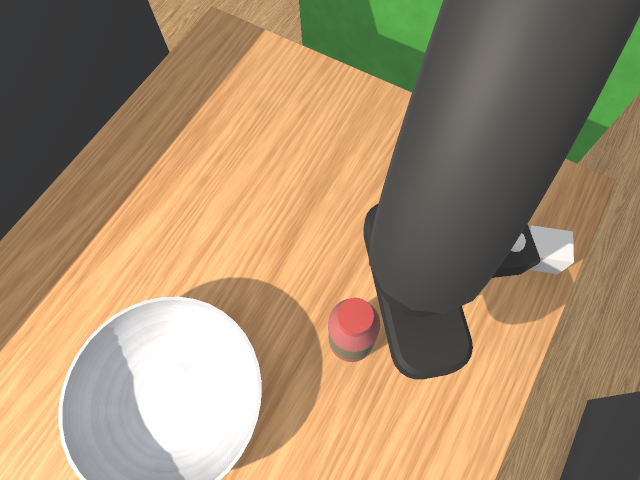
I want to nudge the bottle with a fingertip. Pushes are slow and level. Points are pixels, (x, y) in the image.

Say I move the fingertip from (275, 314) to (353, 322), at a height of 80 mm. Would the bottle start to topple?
Yes

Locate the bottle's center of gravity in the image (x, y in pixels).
(353, 329)
